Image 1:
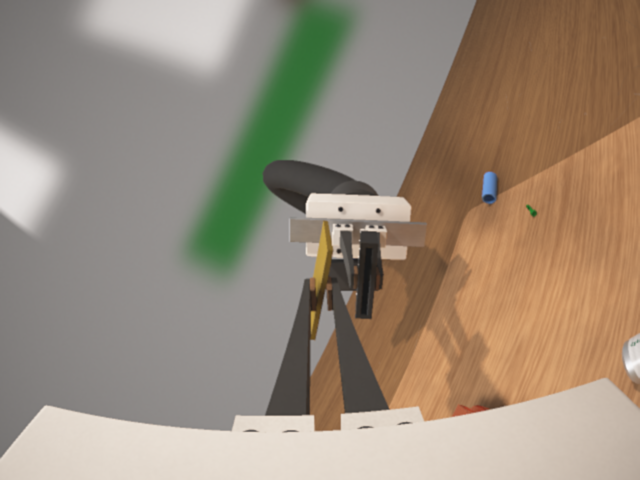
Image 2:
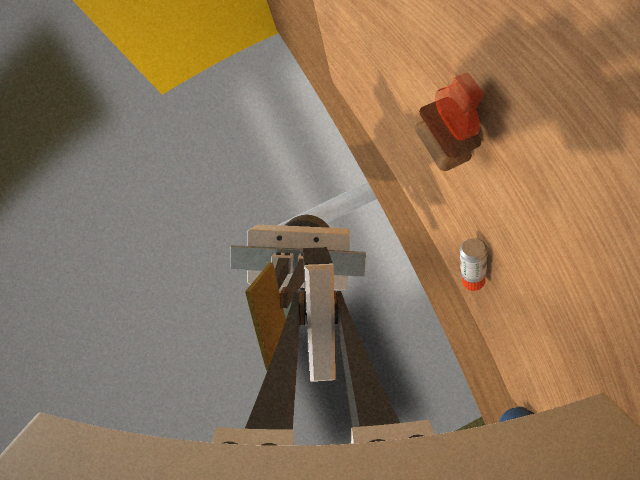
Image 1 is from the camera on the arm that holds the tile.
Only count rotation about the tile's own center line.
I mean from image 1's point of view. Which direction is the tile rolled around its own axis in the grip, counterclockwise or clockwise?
clockwise
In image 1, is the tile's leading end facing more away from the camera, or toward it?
away
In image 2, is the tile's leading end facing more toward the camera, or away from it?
toward
